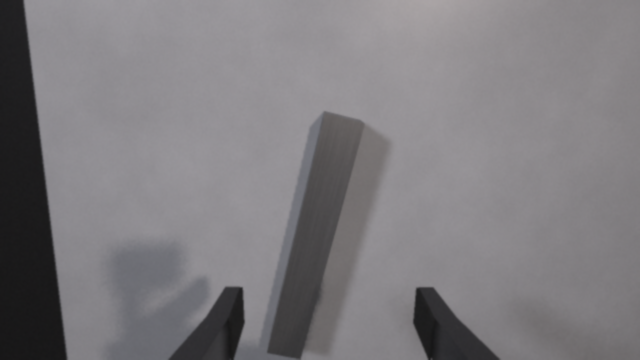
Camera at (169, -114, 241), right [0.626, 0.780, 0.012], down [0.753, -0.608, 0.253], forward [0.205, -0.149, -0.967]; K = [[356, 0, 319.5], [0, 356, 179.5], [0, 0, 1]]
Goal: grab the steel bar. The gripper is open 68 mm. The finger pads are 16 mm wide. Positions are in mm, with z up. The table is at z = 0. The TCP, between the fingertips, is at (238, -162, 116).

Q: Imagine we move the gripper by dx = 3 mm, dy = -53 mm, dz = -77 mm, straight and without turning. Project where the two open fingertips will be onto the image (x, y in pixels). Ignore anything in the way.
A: (208, 282) and (316, 283)

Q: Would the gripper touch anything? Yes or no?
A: No

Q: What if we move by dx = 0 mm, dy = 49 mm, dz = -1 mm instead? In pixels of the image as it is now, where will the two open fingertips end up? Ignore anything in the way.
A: (340, 232) and (517, 232)

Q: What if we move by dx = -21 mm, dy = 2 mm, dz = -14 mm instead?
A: (221, 249) and (381, 250)
